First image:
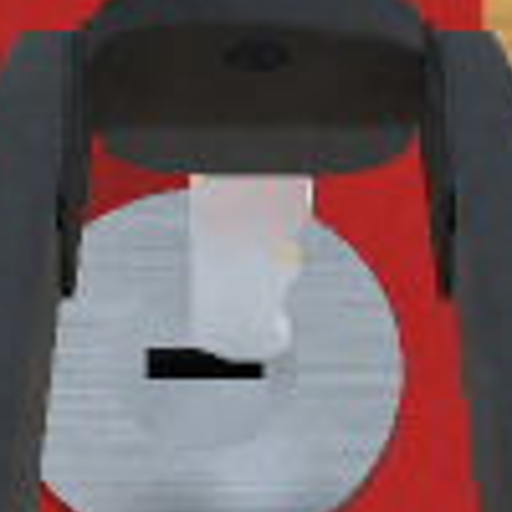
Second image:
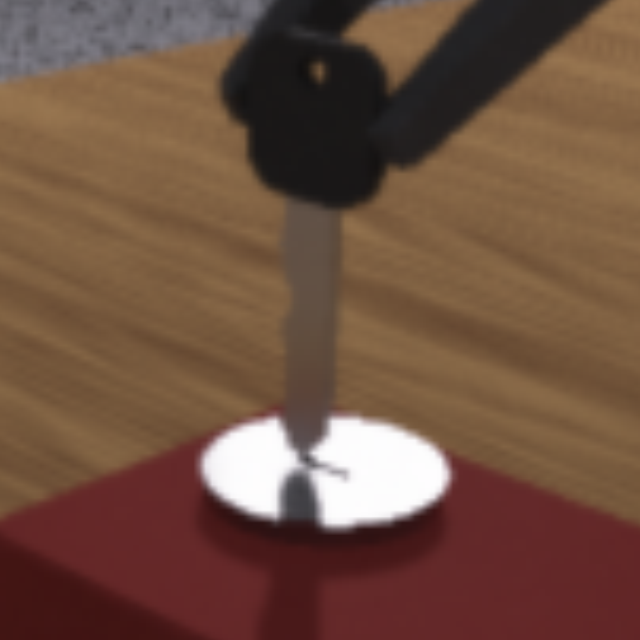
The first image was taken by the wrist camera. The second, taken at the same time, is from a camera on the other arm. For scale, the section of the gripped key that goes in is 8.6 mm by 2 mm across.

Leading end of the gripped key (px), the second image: [300, 452]
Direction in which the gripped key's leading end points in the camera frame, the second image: [-0.04, 0.93, 0.35]
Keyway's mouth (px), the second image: [324, 467]

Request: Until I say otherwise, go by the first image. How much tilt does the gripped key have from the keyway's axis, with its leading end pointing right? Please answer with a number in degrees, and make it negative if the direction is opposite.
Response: -0.7

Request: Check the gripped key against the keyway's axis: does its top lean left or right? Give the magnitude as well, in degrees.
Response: Right, 0.7°
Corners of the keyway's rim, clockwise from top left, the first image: [146, 349], [262, 348], [263, 379], [145, 380]
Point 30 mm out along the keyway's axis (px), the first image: [196, 188]

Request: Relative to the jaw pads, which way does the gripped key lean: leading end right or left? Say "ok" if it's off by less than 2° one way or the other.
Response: ok
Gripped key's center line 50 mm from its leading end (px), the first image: [257, 35]

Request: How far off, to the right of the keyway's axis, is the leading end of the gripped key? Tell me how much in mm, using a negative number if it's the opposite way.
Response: 3.5
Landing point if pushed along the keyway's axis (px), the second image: [300, 461]
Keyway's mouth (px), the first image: [204, 364]
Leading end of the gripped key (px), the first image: [248, 348]
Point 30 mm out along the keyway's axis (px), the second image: [333, 246]
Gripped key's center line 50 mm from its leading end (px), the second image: [318, 71]

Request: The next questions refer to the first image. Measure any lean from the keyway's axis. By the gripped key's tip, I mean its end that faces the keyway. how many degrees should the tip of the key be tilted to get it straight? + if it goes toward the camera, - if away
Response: +1.6°

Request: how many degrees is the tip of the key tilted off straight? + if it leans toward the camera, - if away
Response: -1.6°
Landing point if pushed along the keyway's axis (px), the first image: [248, 355]
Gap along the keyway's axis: 1.2 mm

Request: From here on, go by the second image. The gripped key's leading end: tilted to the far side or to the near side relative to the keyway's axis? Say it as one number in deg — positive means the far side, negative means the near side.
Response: -1.7

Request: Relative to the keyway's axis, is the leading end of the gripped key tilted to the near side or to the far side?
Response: Near side
